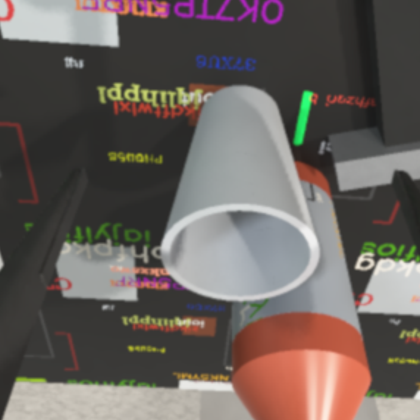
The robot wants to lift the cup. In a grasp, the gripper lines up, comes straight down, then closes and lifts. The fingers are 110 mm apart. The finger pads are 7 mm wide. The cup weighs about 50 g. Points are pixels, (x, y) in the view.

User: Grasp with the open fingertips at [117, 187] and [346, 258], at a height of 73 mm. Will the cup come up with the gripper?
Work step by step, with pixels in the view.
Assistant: Way in: clear.
The fingers overlap it by 15 mm from their tips.
Width at the pads: 63 mm
Once gripped, the pads press on it head-on.
Weight: about 50 g
Center of mass: [240, 173], 1 mm horizontally from the middle of where it's gripped
The pads can hold that.
Answer: Yes.
